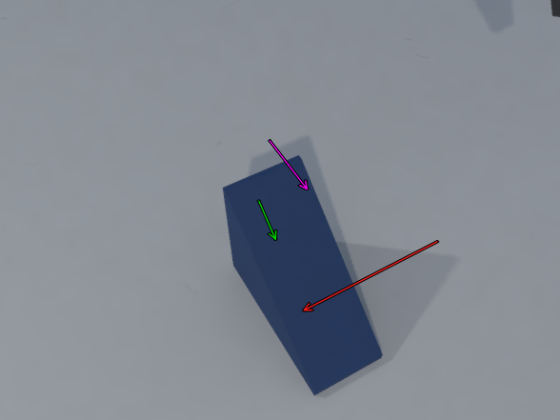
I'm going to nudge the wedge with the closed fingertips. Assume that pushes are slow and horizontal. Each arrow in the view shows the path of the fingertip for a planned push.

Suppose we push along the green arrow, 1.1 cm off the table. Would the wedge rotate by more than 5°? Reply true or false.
false
